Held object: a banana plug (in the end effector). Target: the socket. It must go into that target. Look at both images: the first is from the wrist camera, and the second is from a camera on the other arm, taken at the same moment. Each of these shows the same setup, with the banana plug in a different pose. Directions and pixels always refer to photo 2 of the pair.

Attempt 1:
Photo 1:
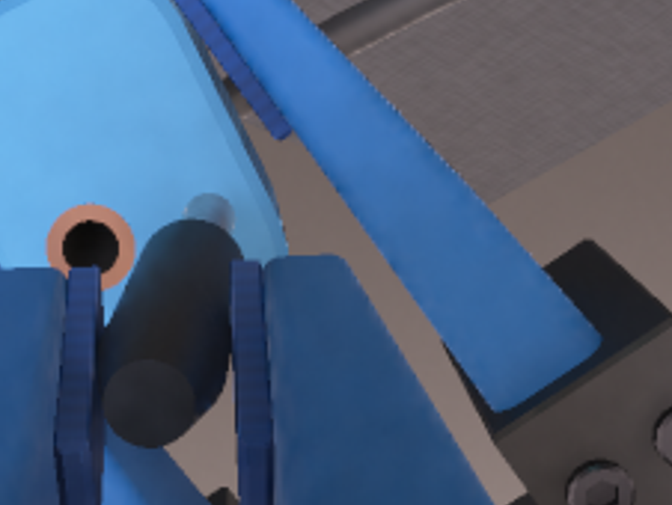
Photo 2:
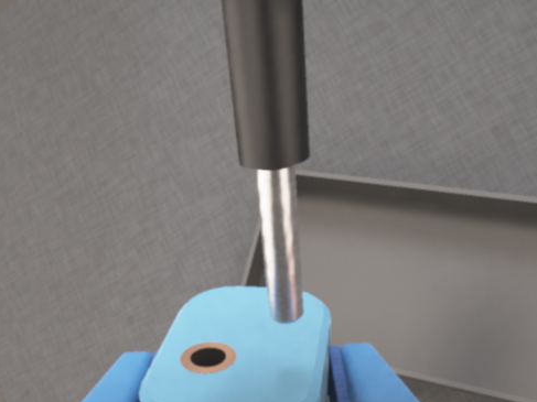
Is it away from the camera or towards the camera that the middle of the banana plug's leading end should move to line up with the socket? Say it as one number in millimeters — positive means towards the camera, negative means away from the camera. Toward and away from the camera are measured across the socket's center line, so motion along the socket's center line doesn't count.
-2.9
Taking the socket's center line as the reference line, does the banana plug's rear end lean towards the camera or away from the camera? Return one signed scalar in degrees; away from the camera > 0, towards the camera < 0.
2
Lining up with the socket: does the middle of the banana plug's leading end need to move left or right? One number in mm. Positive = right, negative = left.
-9.8

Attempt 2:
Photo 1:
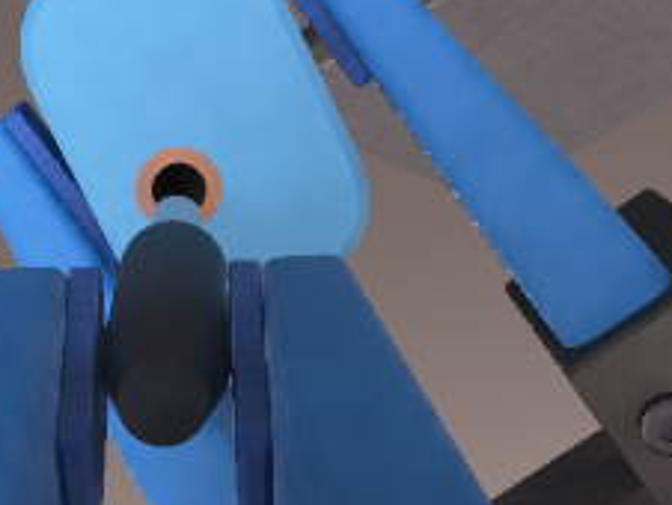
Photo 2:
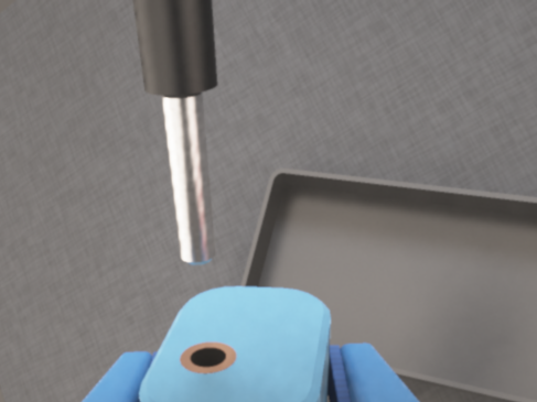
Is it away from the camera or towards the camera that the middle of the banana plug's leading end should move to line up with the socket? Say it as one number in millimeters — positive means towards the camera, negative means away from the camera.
0.0
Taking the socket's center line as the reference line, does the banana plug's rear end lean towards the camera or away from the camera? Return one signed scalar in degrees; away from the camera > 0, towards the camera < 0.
0
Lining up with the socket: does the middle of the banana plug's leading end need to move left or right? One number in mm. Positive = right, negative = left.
0.0

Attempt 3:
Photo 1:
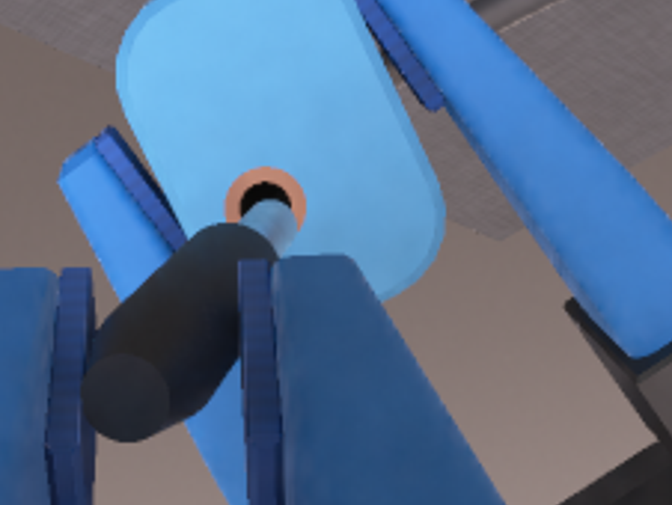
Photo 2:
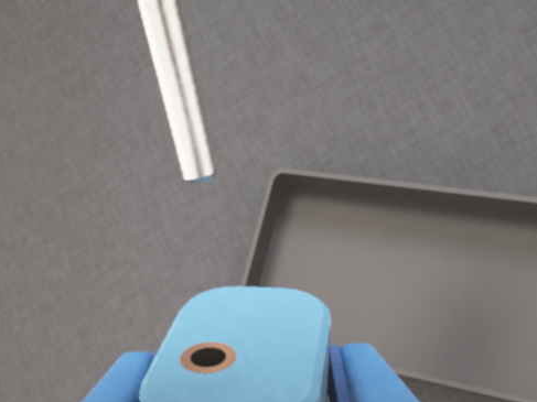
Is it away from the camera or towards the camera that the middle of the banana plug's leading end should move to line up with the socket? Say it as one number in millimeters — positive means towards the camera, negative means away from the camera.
1.8
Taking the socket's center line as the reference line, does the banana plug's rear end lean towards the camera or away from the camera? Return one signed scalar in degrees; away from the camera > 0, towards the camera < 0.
7
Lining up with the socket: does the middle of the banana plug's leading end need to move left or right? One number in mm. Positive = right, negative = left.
-1.3

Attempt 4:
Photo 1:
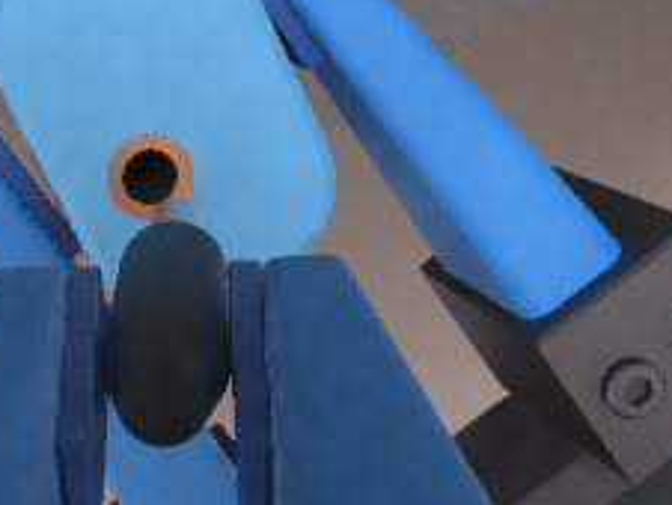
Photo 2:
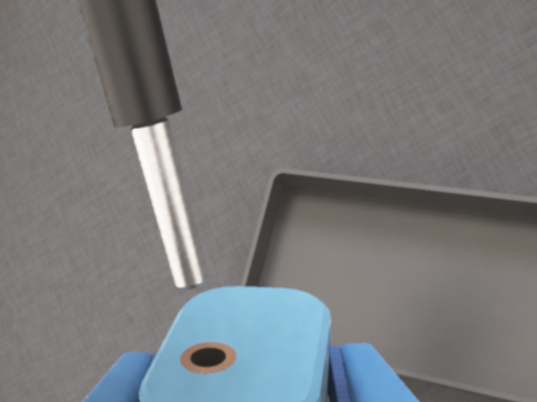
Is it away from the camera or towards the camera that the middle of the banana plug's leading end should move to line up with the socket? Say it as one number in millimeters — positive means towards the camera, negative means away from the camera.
-1.3
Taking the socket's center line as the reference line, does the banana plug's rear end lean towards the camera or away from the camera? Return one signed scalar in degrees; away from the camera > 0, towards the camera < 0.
7
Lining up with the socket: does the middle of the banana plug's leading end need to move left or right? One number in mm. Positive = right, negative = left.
0.9

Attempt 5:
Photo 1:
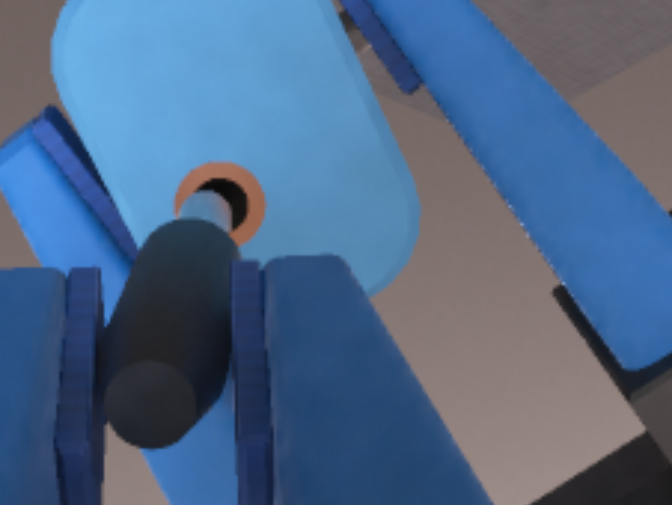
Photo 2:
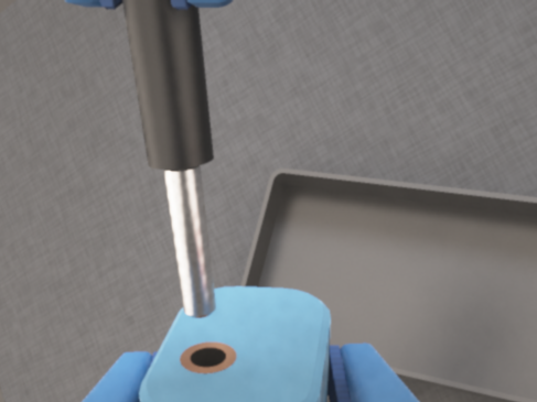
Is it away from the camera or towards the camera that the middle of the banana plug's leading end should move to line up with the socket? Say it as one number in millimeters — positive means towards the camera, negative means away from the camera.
1.2
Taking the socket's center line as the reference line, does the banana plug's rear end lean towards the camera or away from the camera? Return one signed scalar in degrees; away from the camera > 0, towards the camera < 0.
4
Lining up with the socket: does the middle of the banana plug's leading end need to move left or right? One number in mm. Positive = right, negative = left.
0.4
